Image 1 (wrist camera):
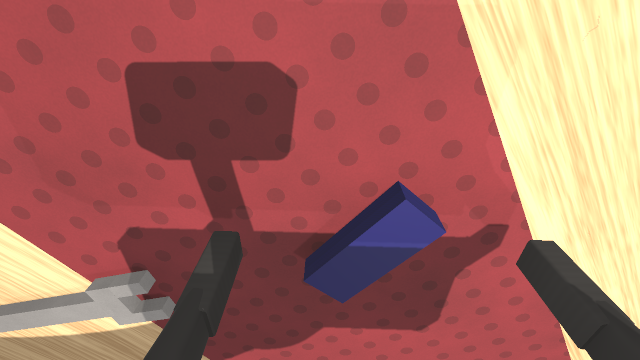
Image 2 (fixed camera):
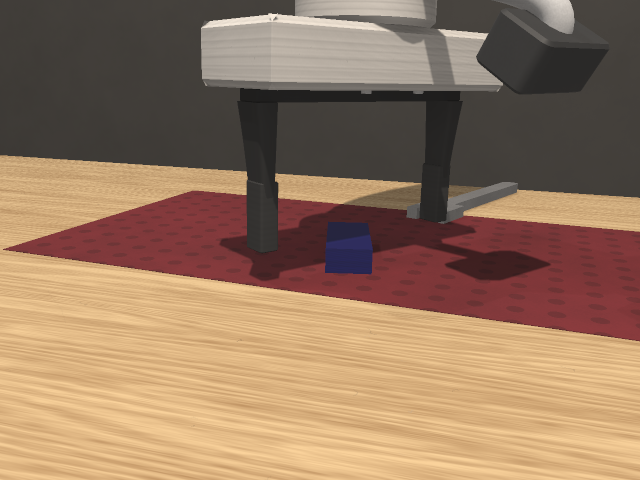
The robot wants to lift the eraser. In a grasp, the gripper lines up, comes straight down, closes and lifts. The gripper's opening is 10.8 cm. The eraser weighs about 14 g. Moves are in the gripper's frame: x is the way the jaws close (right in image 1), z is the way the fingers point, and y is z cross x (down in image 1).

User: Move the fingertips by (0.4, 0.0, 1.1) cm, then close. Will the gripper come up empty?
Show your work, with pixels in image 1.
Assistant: Open fingertips: (257, 226) and (513, 233)
Their height above the table: 0.5 cm
Way in: clear.
The fingers overlap it by 0.8 cm from their tips.
Width at the pads: 3.8 cm
Once gripped, the pads press on it about 5° from head-on.
Weight: about 14 g
Center of mass: (368, 247), 1.2 cm horizontally from the middle of where it's gripped
The pads can hold that.
Answer: No.
